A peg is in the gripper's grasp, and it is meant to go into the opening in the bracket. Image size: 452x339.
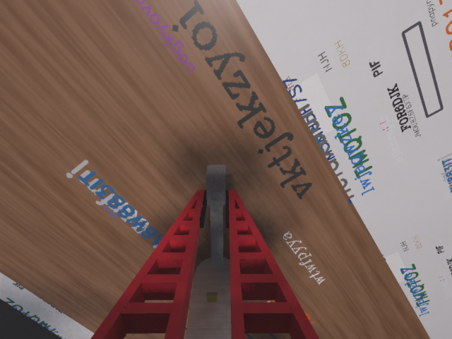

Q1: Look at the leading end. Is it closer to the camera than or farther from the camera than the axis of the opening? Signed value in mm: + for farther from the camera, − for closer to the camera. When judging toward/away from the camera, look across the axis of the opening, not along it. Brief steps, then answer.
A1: Leading end at [217, 262], opening at [211, 297]
Gap along the axis ≈ 28.1 mm
Pushed straight in, it lands at [218, 290]
Its miss has a component of 6.0 px farther from the camera
Scale that way ≈ 1.25 px/mm
Offset = 6.0 / 1.25 = 4.8 mm
=> 4.8

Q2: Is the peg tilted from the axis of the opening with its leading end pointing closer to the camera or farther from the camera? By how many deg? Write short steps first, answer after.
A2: If it were straight, the peg would be seen about 44° from end-on
It's seen about 43° from end-on
Its rear end leans 44 - 43 = 1° closer to the camera, so its leading end points farther from the camera
=> 1° farther

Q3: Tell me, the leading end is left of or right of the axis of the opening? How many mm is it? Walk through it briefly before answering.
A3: Leading end at [217, 262], opening at [211, 297]
Gap along the axis ≈ 28.1 mm
Pushed straight in, it lands at [218, 290]
Its miss has a component of 6.4 px right
Scale that way ≈ 1.39 px/mm
Offset = 6.4 / 1.39 = 4.6 mm
=> 4.6 mm right

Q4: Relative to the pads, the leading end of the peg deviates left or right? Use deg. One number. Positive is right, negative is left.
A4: 0
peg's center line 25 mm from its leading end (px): [217, 233]
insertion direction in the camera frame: [0.00, 0.91, 0.41]
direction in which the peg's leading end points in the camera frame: [0.00, 0.90, 0.43]
